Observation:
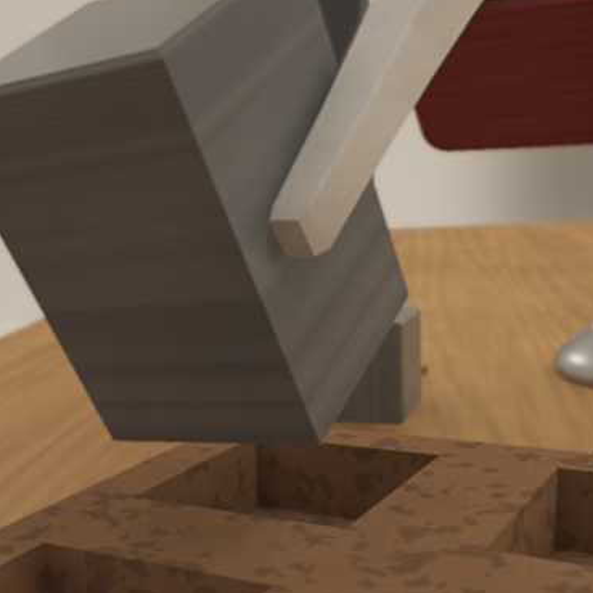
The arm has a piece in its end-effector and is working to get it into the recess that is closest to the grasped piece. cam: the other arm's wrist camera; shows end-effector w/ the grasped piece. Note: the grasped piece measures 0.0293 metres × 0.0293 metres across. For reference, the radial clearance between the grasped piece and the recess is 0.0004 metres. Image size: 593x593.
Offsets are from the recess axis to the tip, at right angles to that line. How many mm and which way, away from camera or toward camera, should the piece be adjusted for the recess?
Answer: 4.5 mm away from the camera.

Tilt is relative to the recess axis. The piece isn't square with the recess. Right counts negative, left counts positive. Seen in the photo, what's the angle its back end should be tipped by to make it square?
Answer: -17°

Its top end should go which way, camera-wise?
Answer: Away from the camera.

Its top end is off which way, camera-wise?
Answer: Toward the camera.

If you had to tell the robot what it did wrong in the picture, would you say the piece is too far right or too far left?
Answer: I'd say it's too far left.

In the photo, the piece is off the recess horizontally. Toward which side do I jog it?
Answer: The right side
